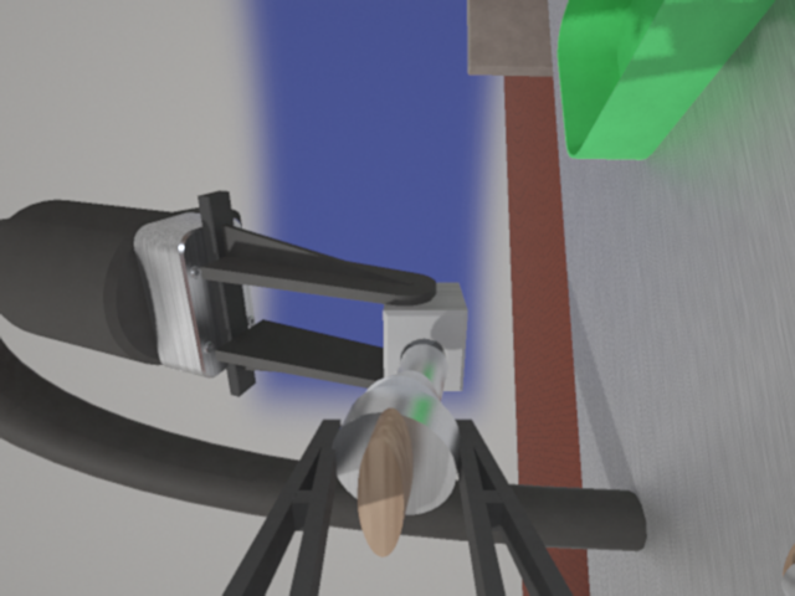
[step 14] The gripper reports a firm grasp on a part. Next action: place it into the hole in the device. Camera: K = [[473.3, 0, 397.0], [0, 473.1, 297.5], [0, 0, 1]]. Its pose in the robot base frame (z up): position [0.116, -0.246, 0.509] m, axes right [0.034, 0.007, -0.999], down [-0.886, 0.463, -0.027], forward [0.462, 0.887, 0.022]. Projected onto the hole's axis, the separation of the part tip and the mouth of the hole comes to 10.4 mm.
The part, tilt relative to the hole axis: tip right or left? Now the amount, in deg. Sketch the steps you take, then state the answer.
Tip at (424, 364)
50 mm back along its center line: (389, 475)
If it were straight, that would be at (436, 482)
The difference has a component of 46.9 px left
At about 4.45 px/mm, that's 46.9 / 4.45 = 10.5 mm
Its rear end leans asin(10.5 / 50) = 12° that way, so its tip points right
Final answer: 12 deg right

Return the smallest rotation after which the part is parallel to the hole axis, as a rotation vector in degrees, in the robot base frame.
[8, -10, -1]

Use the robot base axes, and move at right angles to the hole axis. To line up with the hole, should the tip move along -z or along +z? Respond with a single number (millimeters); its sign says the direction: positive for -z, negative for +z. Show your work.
Move right ≈ -0.2 mm, along [0.10, -0.08, -0.99]
Move to the far side ≈ 4.3 mm, along [-0.62, 0.77, -0.12]
z: -0.2 × -0.99 + 4.3 × -0.12 = -0.3 mm
Final answer: 0.3

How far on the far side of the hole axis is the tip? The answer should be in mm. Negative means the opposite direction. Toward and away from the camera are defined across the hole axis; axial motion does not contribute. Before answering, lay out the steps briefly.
Tip at (424, 364), hole at (423, 359)
Gap along the axis ≈ 10.4 mm
Pushed straight in, it lands at (423, 348)
Its miss has a component of 10.9 px to the near side
Scale that way ≈ 2.54 px/mm
Offset = 10.9 / 2.54 = 4.3 mm
Final answer: -4.3

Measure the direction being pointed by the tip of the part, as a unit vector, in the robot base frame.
[0.75, 0.63, -0.18]

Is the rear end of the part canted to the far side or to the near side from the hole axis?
Near side

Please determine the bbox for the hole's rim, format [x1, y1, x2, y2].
[401, 339, 446, 378]

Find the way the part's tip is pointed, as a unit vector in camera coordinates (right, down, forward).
[0.21, -0.37, 0.90]

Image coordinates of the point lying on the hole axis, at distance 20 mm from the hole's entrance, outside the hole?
(427, 393)
